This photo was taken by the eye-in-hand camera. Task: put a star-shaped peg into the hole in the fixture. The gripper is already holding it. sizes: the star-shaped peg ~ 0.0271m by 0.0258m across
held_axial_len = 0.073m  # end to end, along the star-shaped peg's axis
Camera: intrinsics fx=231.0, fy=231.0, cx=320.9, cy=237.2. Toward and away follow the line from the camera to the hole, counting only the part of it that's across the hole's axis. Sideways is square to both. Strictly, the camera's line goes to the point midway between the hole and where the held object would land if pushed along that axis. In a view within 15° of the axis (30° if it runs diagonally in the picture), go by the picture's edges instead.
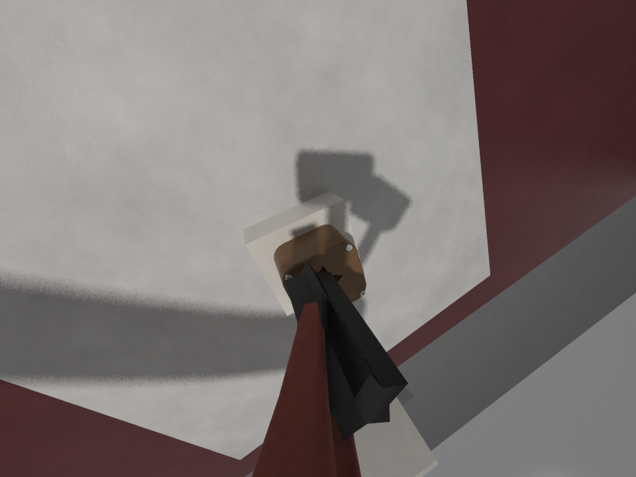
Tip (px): (308, 282)
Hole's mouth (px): (323, 285)
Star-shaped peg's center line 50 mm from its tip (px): (339, 348)
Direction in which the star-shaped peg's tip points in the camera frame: [-0.30, -0.34, 0.89]
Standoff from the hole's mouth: 10 mm
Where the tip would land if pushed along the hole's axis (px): (303, 273)
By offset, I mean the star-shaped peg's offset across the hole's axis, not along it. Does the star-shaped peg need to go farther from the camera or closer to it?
Farther from the camera, by 17 mm.
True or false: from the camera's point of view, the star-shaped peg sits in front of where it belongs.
True
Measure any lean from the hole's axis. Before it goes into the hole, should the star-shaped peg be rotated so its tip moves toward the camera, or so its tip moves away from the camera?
It should be rotated so its tip moves toward the camera.
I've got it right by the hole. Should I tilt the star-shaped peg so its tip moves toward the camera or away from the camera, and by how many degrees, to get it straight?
Tip toward the camera, 5°
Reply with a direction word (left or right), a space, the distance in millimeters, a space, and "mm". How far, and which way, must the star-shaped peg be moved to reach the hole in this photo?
right 7 mm
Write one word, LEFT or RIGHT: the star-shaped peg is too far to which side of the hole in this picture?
LEFT
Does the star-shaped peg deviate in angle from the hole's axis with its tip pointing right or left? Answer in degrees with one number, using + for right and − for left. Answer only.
+1
